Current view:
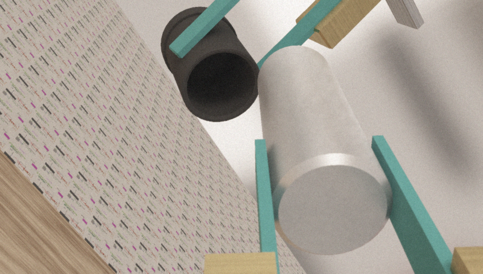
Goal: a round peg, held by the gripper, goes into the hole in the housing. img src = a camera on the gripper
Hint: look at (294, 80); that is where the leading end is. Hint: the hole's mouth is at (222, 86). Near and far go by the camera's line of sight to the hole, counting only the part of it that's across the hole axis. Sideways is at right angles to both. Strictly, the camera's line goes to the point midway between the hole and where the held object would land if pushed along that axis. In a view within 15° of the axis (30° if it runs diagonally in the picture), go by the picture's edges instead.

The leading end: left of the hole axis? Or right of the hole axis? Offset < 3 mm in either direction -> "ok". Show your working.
Leading end at (294, 80), hole at (222, 86)
Gap along the axis ≈ 17.4 mm
Pushed straight in, it lands at (280, 63)
Its miss has a component of 61.0 px right
Scale that way ≈ 2.21 px/mm
Offset = 61.0 / 2.21 = 27.6 mm
Answer: Right
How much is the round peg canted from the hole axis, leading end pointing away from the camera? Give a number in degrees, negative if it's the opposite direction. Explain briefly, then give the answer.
If it were straight, the round peg would be seen about 35° from end-on
It's seen about 21° from end-on
Its rear end leans 35 - 21 = 14° toward the camera, so its leading end points away from the camera
Answer: 14
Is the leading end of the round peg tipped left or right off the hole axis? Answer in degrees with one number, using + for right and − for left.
10
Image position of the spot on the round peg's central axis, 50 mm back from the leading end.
(309, 131)
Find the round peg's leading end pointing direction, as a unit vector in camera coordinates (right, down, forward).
[0.00, -0.46, 0.89]
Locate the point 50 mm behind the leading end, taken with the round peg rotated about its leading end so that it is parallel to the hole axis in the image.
(346, 142)
